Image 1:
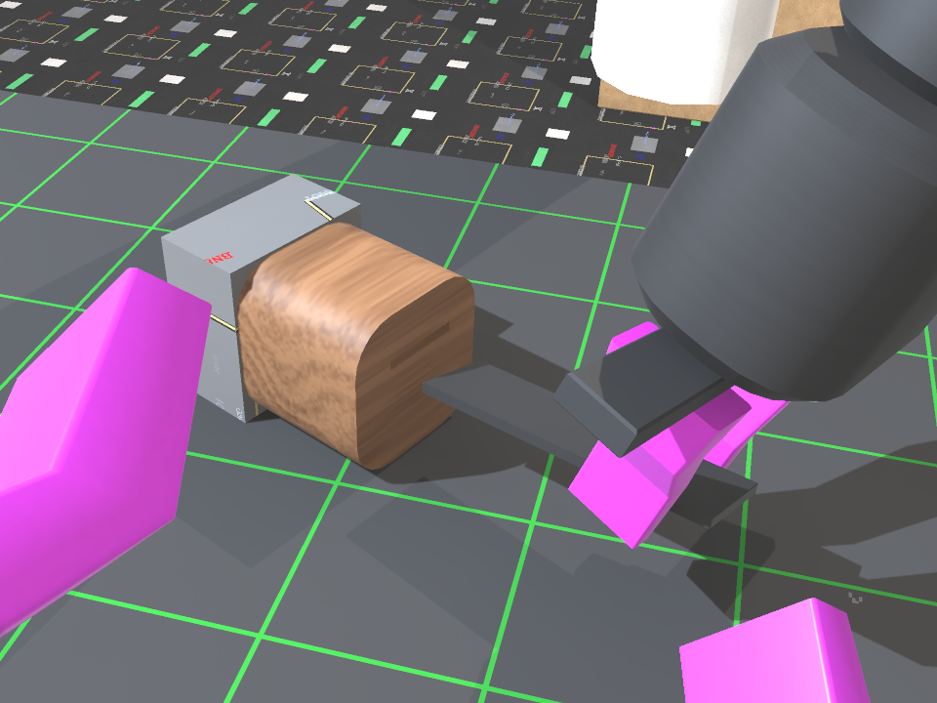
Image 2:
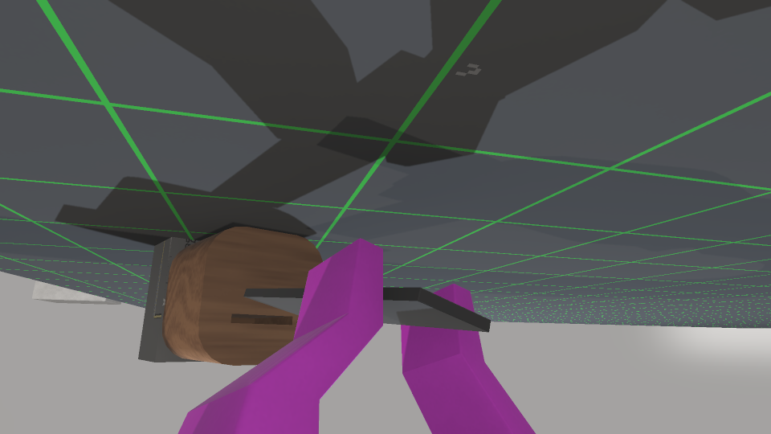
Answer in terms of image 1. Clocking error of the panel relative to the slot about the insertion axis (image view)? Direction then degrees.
CW 14 deg
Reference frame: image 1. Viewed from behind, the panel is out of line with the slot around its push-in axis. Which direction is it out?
Clockwise
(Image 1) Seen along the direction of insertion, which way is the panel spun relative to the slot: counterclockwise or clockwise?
It's spun clockwise.
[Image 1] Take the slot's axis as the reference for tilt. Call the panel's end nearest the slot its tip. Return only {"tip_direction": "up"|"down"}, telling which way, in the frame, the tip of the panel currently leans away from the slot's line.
{"tip_direction": "down"}
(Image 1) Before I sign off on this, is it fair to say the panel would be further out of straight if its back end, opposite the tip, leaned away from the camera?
No
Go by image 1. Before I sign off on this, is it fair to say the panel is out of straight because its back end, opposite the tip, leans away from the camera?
No
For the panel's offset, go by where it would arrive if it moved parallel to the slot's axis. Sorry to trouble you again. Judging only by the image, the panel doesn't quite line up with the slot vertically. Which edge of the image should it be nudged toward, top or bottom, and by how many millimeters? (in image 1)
Top, 3 mm
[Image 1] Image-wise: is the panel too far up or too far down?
Too far down
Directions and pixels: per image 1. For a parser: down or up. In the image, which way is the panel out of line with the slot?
down
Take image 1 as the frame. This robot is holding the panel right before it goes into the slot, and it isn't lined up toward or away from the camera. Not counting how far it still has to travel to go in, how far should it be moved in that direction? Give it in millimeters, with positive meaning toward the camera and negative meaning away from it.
+4 mm
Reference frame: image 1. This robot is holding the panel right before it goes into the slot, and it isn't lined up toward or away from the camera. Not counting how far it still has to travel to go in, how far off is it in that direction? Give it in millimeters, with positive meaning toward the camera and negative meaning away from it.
-4 mm
